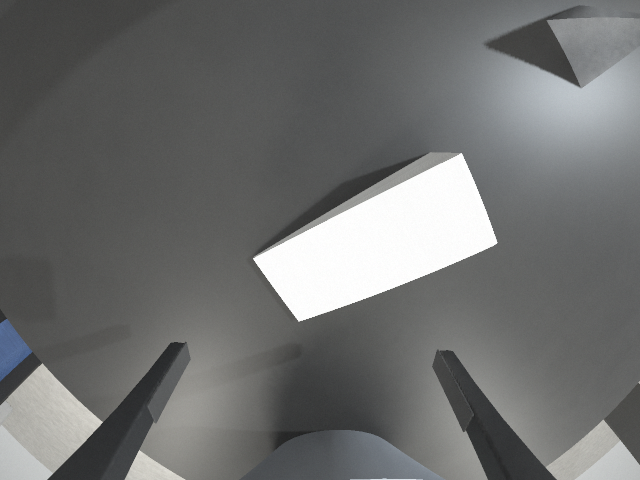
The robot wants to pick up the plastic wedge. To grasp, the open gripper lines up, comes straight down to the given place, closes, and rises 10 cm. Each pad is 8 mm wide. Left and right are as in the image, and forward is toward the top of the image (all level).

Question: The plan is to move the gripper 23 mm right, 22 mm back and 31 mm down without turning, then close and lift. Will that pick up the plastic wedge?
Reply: No.
